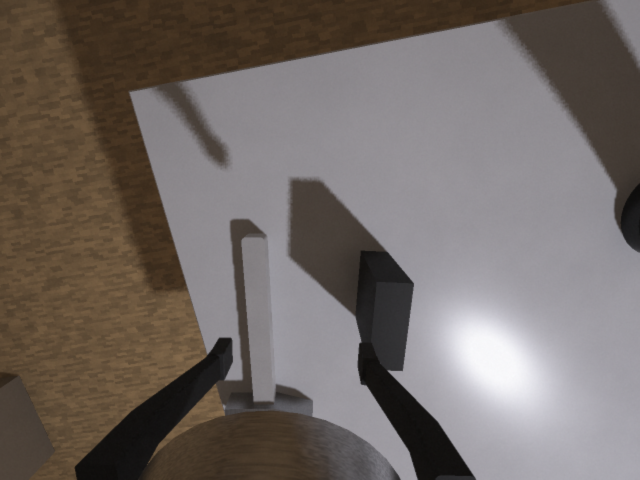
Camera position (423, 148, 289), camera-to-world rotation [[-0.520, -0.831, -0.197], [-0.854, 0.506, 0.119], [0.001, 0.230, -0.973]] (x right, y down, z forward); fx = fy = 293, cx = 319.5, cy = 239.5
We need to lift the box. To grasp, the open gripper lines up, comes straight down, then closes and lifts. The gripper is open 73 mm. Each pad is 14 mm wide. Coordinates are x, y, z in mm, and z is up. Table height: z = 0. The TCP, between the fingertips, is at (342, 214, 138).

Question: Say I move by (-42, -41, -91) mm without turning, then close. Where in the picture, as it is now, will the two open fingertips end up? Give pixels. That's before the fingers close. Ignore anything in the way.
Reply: (326, 303) and (407, 306)

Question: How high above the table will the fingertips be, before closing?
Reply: 46 mm

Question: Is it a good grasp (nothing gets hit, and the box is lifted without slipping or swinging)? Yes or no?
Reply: Yes
